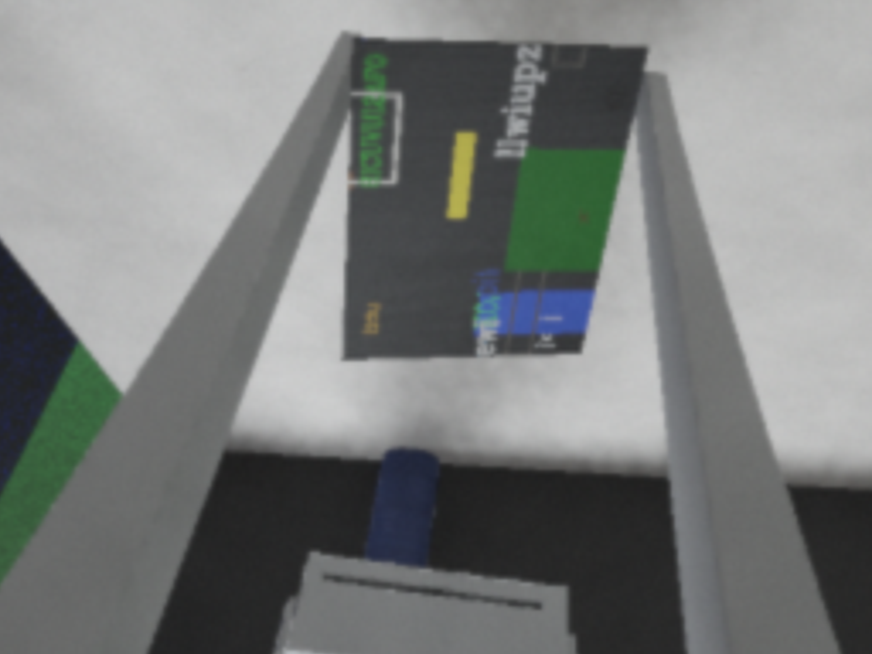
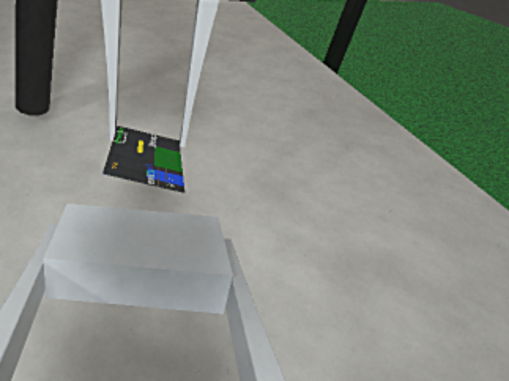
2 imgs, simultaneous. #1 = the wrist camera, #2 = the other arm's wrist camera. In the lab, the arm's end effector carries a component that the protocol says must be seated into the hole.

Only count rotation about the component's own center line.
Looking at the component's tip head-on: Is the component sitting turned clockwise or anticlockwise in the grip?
Clockwise
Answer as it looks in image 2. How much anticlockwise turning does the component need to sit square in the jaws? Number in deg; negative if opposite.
9.5
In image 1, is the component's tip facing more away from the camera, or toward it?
Away
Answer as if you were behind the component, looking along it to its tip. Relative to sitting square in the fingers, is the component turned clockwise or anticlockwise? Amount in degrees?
9.5° anticlockwise
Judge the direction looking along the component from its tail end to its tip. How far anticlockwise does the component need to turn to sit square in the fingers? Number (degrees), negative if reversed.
-9.5
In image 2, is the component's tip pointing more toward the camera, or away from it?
Toward
